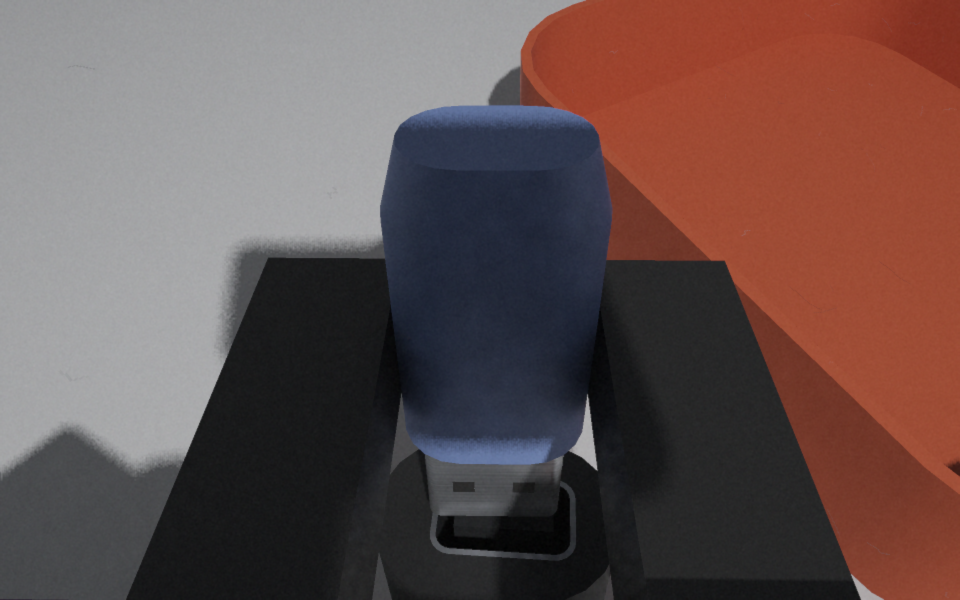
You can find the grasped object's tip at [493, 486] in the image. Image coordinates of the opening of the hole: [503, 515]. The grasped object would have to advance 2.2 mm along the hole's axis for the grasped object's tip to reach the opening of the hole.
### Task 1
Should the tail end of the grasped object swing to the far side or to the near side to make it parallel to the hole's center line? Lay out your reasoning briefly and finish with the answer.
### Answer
If it were straight, the grasped object would be seen about 31° from end-on
It's seen about 34° from end-on
Its tail end leans 34 - 31 = 3° to the far side, so its tip points to the near side
=> near side
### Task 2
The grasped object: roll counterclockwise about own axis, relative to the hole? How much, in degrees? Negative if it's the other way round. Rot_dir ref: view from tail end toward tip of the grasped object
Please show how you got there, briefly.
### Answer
Across its tip, its midline runs from [431, 486] to [556, 487]
Matched to the hole, that would run from [431, 482] to [556, 490]
So it's rolled about 3° counterclockwise
=> 3
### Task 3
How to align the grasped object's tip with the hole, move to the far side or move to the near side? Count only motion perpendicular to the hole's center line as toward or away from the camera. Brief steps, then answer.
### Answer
Tip at [493, 486], hole at [503, 515]
Gap along the axis ≈ 2.2 mm
Pushed straight in, it lands at [493, 496]
Its miss has a component of 18.8 px to the far side
Scale that way ≈ 7.97 px/mm
Offset = 18.8 / 7.97 = 2.4 mm
=> near side
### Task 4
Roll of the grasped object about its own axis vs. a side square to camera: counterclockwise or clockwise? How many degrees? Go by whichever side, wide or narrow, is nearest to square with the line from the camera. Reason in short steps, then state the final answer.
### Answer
Across its tip, its midline runs from [431, 486] to [556, 487]
Square to the camera, that would run from [431, 486] to [556, 487]
So it's rolled about 0°
=> 0°
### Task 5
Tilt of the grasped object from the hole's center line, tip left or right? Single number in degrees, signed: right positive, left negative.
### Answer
-1
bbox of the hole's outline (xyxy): [433, 478, 570, 556]
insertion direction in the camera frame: [0.02, 0.71, 0.70]
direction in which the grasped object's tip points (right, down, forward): [0.00, 0.75, 0.66]
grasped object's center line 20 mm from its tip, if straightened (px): [491, 372]
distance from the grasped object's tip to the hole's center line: 2.6 mm
